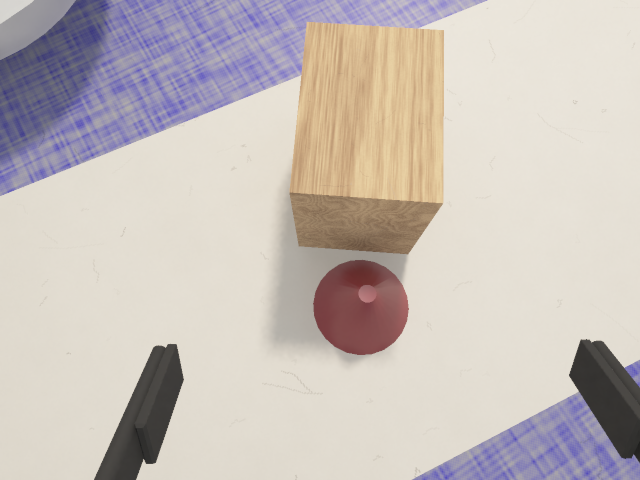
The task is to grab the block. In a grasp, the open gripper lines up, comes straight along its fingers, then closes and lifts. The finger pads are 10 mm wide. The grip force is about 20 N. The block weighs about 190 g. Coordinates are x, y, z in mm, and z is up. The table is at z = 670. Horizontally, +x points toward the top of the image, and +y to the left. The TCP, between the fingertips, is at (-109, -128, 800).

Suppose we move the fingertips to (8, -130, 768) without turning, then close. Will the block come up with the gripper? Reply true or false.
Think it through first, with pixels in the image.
Open fingertips: (240, 19) and (482, 16)
Their height above the table: 98 mm
Way in: clear.
Between the pads: nothing. They close 31 mm short of it.
Answer: false

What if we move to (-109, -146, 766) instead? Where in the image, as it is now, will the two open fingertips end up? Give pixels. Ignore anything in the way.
(277, 365) and (575, 362)

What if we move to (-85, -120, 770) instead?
(187, 279) and (478, 276)
